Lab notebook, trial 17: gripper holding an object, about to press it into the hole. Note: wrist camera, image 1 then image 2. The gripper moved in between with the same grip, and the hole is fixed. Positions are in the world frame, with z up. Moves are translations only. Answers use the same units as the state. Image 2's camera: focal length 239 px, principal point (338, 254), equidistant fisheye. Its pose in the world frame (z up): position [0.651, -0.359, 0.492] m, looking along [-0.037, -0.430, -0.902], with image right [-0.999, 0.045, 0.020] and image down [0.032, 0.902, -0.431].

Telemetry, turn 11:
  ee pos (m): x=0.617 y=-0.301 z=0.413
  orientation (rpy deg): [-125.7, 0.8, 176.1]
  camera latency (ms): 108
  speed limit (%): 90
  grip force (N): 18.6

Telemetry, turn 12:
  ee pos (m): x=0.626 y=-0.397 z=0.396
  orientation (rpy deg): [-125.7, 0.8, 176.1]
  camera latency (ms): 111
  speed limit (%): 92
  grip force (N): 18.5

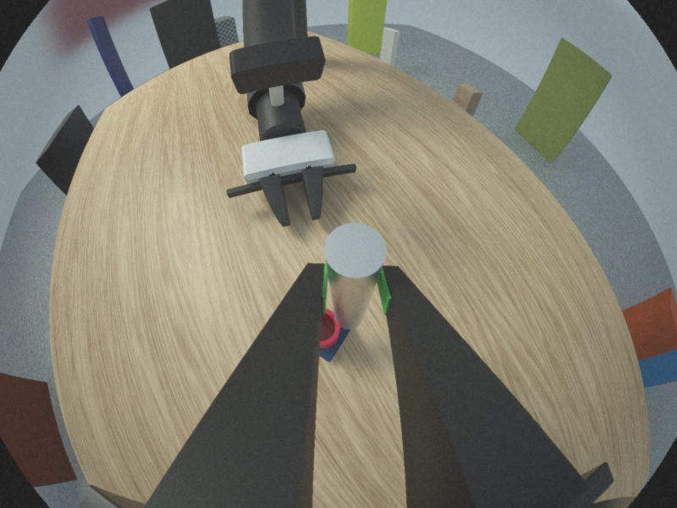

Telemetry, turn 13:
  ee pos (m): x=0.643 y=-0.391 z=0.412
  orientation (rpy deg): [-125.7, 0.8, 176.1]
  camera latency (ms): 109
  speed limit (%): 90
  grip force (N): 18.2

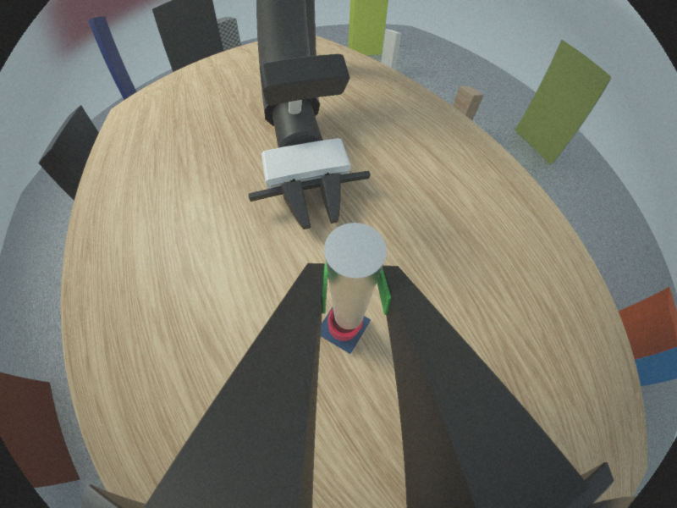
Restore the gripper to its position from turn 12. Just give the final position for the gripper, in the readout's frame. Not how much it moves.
x=0.626 y=-0.397 z=0.396

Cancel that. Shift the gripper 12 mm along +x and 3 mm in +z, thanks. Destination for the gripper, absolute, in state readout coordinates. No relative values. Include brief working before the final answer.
Now at x=0.643 y=-0.391 z=0.412
Move by x=0.012 y=0.000 z=0.003
x: 0.643 + 0.012 = 0.655
y: -0.391 + 0.000 = -0.391
z: 0.412 + 0.003 = 0.415
Final answer: x=0.655 y=-0.391 z=0.415

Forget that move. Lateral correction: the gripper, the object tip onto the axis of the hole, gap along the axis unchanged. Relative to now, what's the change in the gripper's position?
x=0.001 y=0.000 z=0.000
